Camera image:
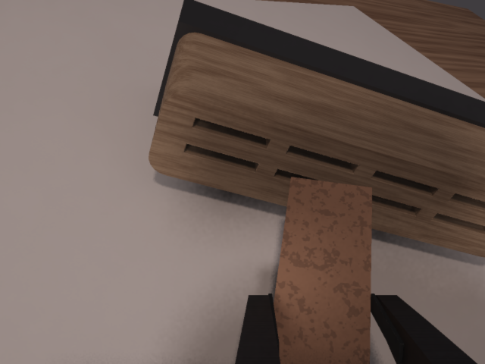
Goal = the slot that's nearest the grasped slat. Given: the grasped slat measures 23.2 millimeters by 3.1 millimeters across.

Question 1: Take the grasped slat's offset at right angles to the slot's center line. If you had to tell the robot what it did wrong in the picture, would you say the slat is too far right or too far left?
I'd say it's too far right.

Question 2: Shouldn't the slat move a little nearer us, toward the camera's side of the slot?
No

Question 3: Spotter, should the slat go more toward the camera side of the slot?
No

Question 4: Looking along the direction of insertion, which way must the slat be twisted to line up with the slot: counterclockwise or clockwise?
clockwise

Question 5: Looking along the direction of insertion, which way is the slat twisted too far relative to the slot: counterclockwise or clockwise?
counterclockwise

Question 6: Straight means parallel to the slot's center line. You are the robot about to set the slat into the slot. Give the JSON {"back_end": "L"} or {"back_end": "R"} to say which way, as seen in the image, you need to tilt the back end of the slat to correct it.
{"back_end": "R"}

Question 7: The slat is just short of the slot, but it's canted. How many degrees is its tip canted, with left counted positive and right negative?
-14°

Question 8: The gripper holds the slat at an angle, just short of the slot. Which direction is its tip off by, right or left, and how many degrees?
Right, 14 degrees

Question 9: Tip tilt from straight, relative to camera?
11° toward the camera.

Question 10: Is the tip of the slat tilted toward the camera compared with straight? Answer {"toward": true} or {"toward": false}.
{"toward": true}
